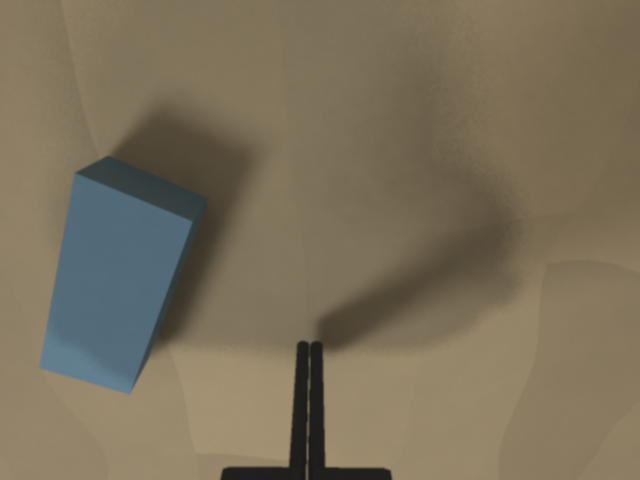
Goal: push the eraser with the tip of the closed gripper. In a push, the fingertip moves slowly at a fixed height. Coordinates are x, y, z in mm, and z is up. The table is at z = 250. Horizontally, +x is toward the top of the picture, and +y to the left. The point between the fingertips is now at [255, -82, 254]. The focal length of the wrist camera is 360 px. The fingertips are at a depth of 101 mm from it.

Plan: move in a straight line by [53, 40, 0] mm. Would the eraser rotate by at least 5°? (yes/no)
yes

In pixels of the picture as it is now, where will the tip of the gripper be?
[118, 177]

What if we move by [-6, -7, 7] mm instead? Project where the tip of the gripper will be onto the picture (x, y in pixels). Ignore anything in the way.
[333, 392]

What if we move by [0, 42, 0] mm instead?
[161, 359]

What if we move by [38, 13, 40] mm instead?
[203, 377]

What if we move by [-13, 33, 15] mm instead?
[182, 437]
